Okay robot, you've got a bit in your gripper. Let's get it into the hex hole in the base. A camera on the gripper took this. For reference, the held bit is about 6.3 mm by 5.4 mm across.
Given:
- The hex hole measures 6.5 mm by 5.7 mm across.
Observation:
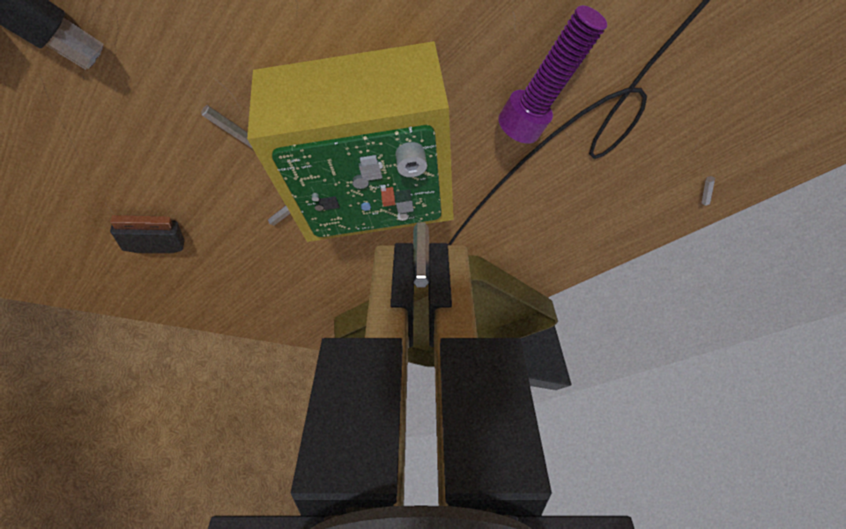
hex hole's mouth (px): (412, 167)
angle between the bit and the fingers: 0.0°
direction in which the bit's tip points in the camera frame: [0.00, -0.67, 0.74]
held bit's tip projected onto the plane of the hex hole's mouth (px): (412, 170)
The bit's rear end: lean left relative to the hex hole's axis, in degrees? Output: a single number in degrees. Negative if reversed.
5.1
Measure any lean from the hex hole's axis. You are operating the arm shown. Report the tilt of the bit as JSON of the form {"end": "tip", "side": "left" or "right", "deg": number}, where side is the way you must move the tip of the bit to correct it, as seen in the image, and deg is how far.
{"end": "tip", "side": "left", "deg": 5.1}
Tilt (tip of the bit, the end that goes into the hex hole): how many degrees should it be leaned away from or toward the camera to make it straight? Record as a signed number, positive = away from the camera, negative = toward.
-19.4°
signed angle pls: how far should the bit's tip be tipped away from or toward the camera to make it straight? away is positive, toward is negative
-19.4°
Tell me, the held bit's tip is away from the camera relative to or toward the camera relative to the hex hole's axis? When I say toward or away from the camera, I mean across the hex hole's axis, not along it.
away
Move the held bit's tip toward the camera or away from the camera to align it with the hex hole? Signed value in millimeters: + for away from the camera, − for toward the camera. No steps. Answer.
-2.4
